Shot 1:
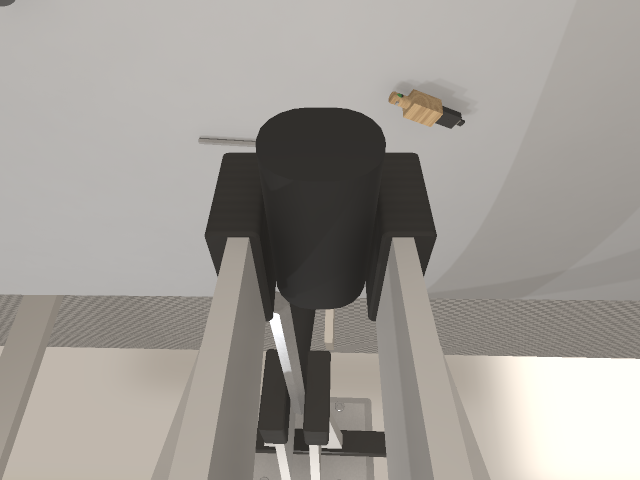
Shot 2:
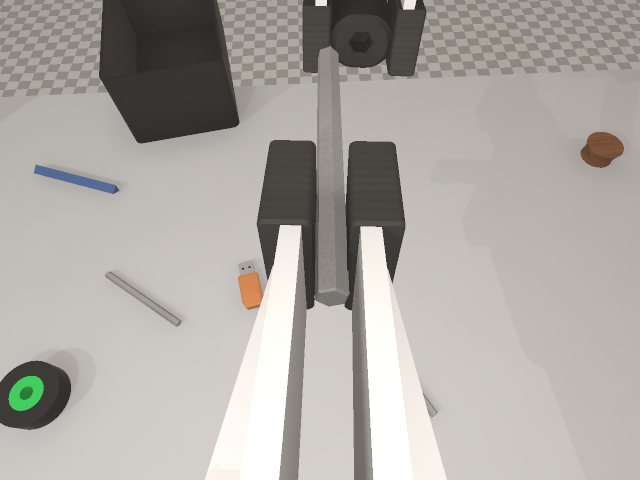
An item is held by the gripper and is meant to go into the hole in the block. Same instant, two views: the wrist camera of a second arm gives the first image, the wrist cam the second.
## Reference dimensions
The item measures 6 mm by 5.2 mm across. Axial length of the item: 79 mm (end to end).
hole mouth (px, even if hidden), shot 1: (320, 279)
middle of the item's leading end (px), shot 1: (277, 301)
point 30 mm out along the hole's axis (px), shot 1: (320, 340)
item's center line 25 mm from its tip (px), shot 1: (287, 347)
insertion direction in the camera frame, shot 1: [0.00, -0.61, -0.79]
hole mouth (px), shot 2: (361, 43)
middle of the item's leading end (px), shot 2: (328, 55)
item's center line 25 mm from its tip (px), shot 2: (328, 107)
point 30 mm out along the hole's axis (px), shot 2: (364, 102)
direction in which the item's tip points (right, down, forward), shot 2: [0.00, -0.78, 0.62]
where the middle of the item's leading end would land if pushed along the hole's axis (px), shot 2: (328, 41)
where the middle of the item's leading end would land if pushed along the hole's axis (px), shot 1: (274, 281)

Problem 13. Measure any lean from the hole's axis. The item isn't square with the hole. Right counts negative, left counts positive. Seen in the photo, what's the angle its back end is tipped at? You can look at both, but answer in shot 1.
-2°

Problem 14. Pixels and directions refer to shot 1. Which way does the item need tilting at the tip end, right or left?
Right

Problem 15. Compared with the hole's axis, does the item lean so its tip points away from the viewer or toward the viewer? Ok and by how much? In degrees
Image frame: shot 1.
0°

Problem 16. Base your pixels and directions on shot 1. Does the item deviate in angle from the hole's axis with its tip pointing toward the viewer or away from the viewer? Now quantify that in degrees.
0°

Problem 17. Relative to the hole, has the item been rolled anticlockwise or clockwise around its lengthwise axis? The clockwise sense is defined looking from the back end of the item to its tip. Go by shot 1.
anticlockwise

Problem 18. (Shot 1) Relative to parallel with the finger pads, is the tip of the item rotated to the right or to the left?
left

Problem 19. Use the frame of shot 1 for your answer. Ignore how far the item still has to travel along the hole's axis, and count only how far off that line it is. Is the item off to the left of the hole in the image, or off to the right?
It's off to the left.

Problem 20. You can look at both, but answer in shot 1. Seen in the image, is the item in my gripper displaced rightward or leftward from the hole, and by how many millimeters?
Leftward, 10 mm

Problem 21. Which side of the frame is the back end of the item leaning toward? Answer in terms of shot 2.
Right

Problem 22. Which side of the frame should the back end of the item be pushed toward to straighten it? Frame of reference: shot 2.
Left
